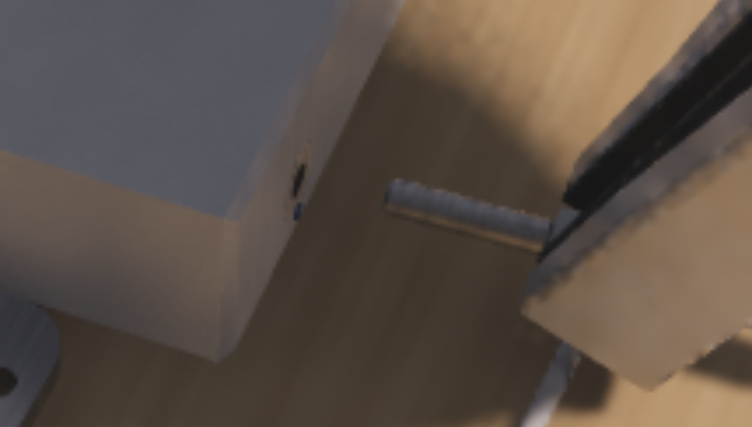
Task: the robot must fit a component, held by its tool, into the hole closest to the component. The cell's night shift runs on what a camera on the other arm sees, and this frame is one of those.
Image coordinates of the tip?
(386, 195)
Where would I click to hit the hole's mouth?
(298, 180)
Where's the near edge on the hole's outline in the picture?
(294, 179)
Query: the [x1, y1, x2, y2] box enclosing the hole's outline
[291, 161, 305, 199]
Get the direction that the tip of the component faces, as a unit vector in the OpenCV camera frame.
[-0.94, -0.27, 0.19]
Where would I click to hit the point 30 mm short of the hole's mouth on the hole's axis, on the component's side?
(568, 262)
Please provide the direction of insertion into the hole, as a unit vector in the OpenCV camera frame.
[-0.93, -0.30, 0.21]
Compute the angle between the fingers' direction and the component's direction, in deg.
66
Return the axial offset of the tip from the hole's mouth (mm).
9.8
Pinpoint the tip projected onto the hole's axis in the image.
(385, 207)
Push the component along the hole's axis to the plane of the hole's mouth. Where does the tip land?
(299, 168)
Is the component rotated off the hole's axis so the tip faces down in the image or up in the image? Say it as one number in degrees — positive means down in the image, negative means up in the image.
2
